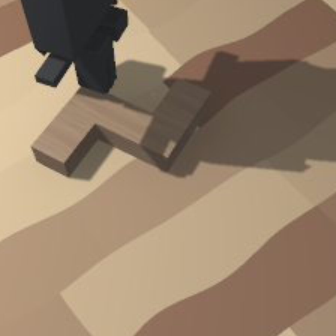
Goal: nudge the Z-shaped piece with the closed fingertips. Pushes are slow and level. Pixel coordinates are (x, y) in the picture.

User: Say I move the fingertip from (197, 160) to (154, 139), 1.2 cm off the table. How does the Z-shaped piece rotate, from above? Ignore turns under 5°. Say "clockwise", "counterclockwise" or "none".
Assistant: none
